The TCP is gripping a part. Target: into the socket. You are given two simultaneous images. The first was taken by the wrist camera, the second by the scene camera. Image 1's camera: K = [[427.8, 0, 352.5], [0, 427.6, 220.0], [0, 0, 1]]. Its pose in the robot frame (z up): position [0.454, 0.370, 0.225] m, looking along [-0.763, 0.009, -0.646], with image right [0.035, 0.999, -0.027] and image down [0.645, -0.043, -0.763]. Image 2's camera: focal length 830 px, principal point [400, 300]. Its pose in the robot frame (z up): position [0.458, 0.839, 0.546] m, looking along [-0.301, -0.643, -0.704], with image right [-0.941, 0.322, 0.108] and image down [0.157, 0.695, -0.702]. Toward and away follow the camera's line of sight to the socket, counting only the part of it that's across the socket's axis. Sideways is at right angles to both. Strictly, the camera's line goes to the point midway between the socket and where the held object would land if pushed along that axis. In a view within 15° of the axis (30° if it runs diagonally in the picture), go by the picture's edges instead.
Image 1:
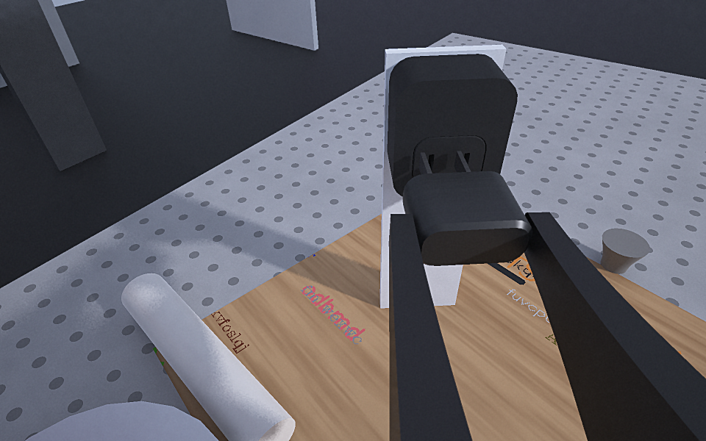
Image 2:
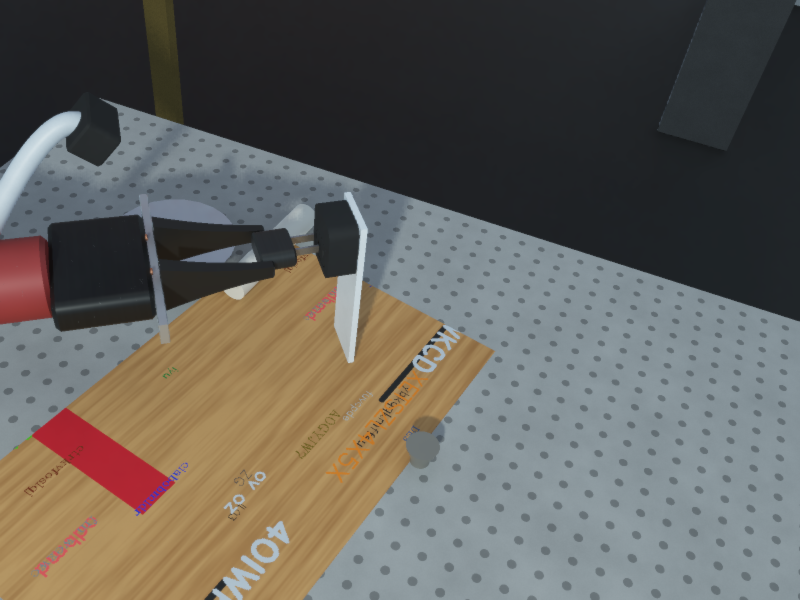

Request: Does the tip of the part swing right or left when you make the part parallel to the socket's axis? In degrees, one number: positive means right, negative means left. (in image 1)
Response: +1

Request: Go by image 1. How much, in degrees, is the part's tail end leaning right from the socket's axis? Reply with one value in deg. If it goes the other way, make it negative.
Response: +1

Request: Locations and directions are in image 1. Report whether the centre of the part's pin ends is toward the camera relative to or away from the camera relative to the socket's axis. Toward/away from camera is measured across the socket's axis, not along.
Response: toward

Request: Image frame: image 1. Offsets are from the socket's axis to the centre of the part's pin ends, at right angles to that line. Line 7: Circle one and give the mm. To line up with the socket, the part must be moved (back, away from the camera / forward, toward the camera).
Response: Back, away from the camera, 4.0 mm

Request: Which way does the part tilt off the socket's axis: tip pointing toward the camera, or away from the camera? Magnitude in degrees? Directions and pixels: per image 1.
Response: toward, 1 deg

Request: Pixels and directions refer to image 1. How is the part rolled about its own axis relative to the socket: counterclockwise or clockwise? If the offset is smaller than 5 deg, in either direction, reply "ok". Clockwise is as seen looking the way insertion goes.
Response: ok

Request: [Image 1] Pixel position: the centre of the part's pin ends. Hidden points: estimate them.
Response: [439, 158]

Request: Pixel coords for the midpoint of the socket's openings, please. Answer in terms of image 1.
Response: [448, 161]

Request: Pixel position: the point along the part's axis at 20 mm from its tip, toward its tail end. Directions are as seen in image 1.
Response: [453, 193]

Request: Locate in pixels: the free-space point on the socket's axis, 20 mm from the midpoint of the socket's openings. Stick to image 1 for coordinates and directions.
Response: [461, 195]

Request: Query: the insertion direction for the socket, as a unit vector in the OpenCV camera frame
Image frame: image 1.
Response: [-0.03, -0.65, 0.76]

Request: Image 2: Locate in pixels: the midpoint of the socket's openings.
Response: [320, 248]

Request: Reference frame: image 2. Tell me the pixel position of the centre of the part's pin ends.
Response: [316, 242]

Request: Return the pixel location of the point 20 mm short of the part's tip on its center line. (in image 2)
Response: [289, 246]

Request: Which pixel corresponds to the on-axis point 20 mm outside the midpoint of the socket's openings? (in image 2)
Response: [293, 252]

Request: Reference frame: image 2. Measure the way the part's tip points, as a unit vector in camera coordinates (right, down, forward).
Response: [0.93, -0.18, 0.31]

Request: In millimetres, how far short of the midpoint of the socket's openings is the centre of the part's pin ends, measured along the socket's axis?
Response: 2.1 mm

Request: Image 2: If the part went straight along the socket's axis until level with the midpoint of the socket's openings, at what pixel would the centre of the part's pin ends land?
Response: [319, 242]

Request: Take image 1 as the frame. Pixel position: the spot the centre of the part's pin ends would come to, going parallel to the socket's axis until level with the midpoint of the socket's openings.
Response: [438, 155]
